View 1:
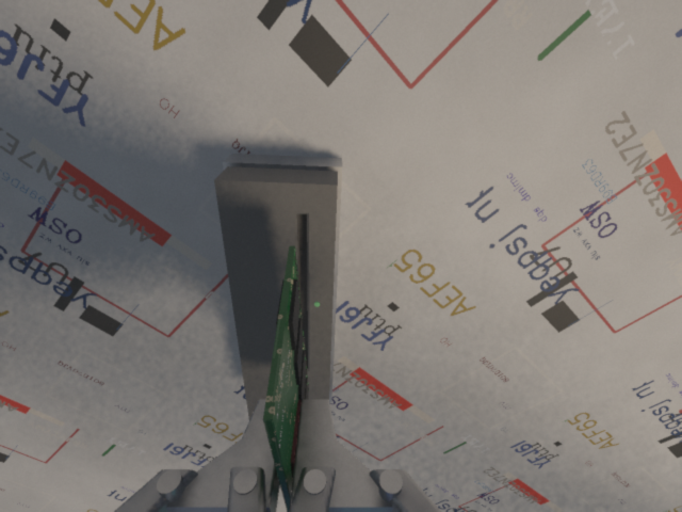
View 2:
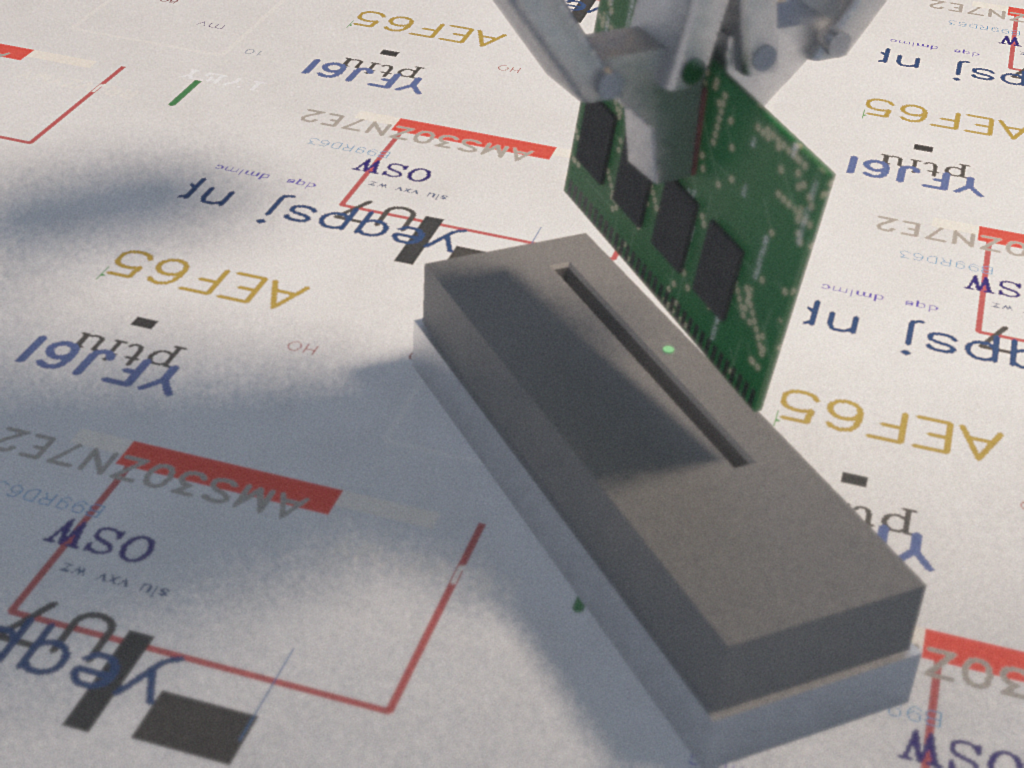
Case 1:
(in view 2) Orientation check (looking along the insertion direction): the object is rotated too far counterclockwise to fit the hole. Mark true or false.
True

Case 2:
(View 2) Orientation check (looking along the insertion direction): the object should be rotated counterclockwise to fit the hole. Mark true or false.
False

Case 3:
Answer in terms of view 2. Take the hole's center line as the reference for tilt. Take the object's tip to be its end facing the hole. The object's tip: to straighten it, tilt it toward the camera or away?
Toward, by 5°.

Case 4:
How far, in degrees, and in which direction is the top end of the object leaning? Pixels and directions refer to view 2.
5° to the right
